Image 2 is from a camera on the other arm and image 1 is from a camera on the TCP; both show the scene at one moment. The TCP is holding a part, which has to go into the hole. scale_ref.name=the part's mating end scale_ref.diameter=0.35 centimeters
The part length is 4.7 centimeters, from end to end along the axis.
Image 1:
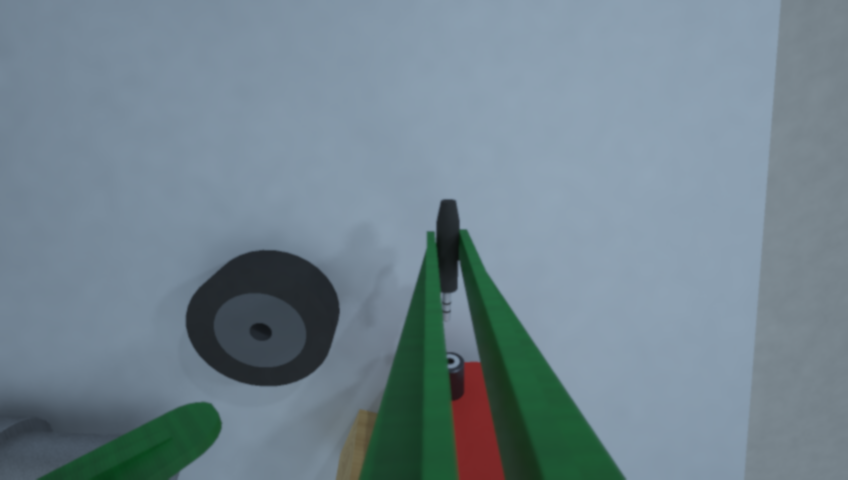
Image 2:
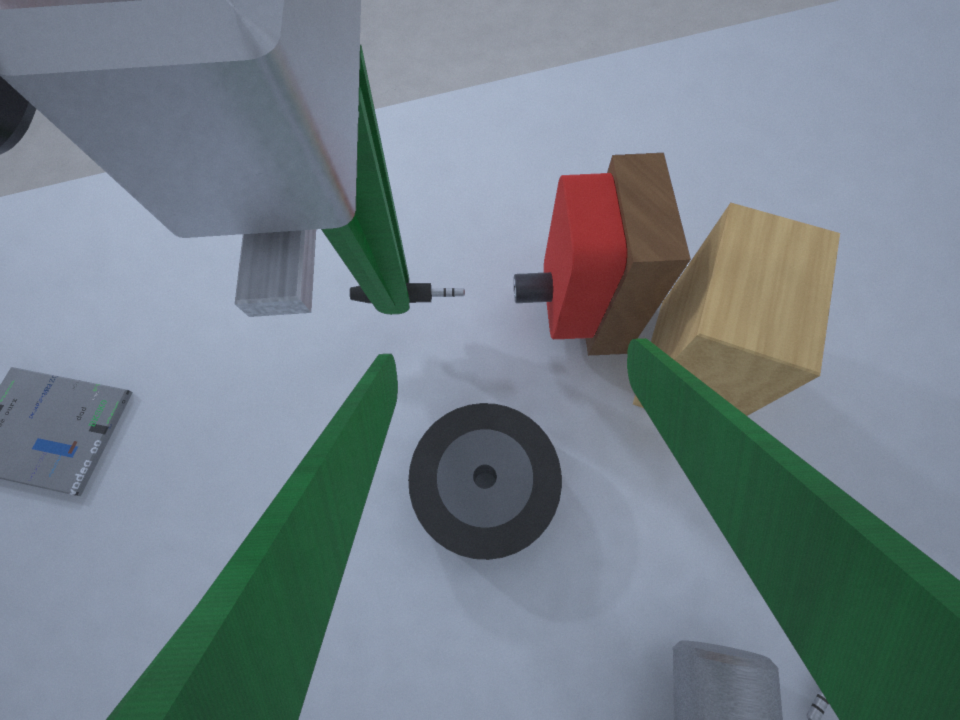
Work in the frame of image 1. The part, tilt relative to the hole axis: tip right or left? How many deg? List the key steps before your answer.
Tip at (446, 320)
30 mm back along its center line: (447, 247)
If it were straight, that would be at (444, 247)
The difference has a component of 3.0 px right
At about 2.88 px/mm, that's 3.0 / 2.88 = 1.0 mm
Its tail end leans asin(1.0 / 30) = 2° that way, so its tip points left
Answer: left, 2°
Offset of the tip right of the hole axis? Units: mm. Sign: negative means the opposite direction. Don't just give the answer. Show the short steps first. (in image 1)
Tip at (446, 320), hole at (449, 361)
Gap along the axis ≈ 20.5 mm
Pushed straight in, it lands at (447, 363)
Its miss has a component of 2.4 px left
Scale that way ≈ 2.48 px/mm
Offset = 2.4 / 2.48 = 1.0 mm
Answer: -1.0
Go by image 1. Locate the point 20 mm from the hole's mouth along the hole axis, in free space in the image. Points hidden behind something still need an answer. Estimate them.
(448, 319)
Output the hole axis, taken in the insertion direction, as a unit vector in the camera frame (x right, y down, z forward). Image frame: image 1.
[0.04, 0.93, 0.37]
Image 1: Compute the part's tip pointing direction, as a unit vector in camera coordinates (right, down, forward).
[0.01, 0.93, 0.37]
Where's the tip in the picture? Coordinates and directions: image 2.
(464, 292)
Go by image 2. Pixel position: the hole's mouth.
(514, 288)
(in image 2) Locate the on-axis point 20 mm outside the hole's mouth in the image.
(466, 291)
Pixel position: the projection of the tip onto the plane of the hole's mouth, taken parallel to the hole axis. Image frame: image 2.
(514, 289)
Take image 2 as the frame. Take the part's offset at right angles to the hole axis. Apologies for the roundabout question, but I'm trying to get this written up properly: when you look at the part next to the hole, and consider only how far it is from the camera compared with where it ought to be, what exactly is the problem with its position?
It's too close to the camera
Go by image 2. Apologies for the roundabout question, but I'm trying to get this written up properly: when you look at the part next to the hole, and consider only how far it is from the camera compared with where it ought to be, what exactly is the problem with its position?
It's too close to the camera
